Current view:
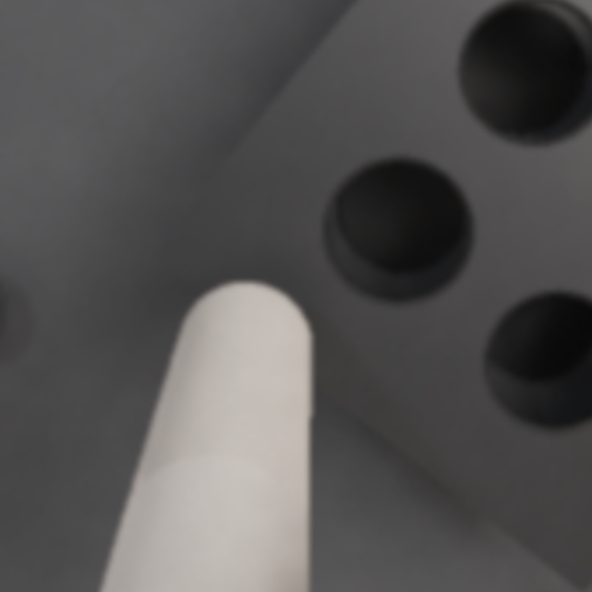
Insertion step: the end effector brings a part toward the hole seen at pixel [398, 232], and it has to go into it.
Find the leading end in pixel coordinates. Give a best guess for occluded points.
(245, 343)
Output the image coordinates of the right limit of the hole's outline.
(469, 231)
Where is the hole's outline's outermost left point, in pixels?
(327, 233)
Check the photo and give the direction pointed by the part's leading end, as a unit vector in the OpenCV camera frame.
[-0.12, -0.38, 0.92]
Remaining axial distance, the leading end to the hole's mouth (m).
Hard to tell when looking along the axis: probably 0.0000 to 0.0140 m. A look from the side would help.
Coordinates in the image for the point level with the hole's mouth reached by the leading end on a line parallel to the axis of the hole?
(257, 325)
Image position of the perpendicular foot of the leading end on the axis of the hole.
(396, 244)
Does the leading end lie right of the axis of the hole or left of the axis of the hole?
Left
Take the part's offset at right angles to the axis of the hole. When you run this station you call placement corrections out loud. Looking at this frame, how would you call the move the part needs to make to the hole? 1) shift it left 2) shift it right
2
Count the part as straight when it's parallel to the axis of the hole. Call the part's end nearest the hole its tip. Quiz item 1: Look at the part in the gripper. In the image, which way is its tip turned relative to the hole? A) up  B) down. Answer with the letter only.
A
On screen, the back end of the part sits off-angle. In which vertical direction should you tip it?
Up
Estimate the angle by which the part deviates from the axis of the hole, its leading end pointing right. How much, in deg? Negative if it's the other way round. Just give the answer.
-4
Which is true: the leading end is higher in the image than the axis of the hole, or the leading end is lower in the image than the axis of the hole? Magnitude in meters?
Lower, 0.0103 m
